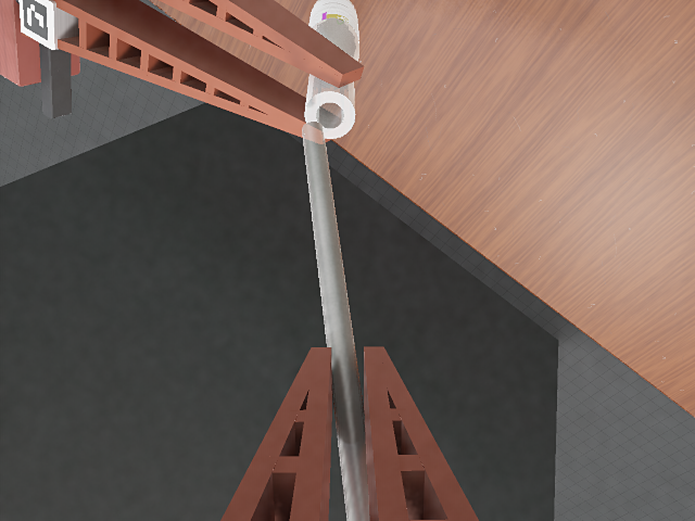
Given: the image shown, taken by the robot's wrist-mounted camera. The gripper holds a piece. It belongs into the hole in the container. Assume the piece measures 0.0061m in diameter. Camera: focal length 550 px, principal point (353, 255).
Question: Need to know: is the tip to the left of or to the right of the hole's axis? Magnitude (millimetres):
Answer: 5 mm left
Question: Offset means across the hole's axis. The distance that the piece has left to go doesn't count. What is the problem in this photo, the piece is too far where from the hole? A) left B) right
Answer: A
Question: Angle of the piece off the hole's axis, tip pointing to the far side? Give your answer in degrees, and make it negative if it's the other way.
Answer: -18
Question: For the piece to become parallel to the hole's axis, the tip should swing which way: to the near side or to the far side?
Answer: far side
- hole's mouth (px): (330, 115)
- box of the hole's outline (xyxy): [316, 102, 344, 128]
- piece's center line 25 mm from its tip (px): (321, 198)
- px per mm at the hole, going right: 3.4
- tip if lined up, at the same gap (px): (329, 129)
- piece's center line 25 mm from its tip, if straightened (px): (308, 174)
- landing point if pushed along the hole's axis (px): (314, 115)
